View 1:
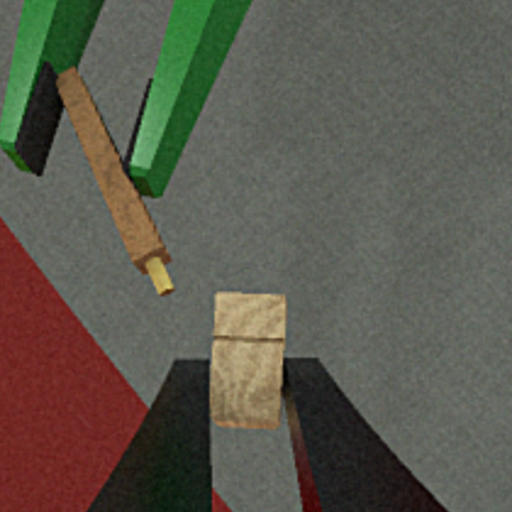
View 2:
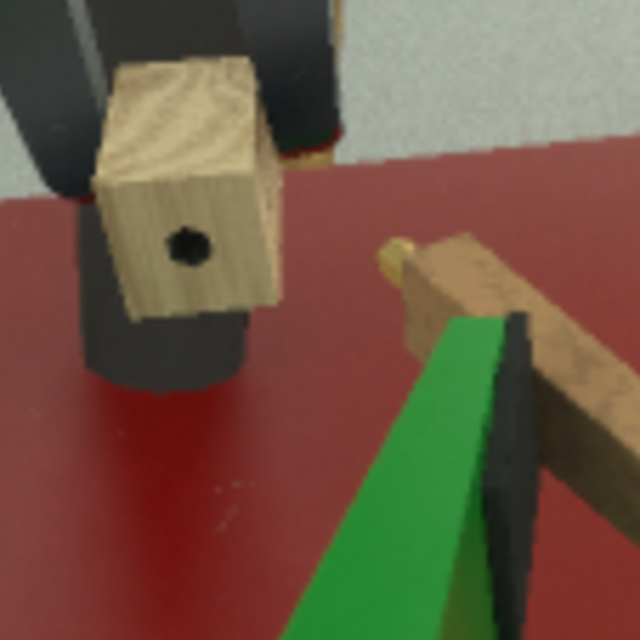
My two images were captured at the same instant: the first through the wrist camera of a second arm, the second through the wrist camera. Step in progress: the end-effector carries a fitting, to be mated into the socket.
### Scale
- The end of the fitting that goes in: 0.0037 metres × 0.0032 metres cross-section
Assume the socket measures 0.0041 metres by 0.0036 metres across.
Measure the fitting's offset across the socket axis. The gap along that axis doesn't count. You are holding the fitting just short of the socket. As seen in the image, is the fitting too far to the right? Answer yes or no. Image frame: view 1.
No

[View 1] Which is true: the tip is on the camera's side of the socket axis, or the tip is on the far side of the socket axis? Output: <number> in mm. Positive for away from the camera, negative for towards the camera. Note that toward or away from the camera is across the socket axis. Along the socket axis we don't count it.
+3.7

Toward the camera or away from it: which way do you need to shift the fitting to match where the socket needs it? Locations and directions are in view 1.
Toward

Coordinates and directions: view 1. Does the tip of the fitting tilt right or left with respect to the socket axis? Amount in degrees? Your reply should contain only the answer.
29 deg right

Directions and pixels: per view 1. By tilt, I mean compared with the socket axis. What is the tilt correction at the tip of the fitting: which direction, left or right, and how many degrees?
Left, 29°

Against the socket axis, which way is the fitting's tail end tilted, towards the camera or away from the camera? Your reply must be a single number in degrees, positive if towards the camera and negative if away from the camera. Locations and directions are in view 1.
-6

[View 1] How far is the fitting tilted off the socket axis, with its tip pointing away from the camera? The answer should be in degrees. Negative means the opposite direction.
-6

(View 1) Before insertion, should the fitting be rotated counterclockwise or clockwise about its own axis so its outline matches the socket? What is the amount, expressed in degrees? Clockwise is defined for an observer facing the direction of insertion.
Can't tell exactly from this view: somewhere between 18 deg clockwise and 16 deg counterclockwise. A closer look or another angle would help.
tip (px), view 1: (167, 292)
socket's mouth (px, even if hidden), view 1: (252, 302)
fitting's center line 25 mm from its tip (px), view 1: (119, 190)
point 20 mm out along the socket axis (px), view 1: (258, 205)
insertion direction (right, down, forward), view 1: [-0.07, 0.96, -0.27]
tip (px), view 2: (393, 255)
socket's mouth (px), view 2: (189, 247)
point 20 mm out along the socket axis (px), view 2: (174, 383)
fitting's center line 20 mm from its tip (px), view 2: (524, 365)
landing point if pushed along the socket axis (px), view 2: (392, 245)
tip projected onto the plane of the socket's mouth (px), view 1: (166, 300)

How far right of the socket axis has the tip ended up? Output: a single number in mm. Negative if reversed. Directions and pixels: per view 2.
+17.4
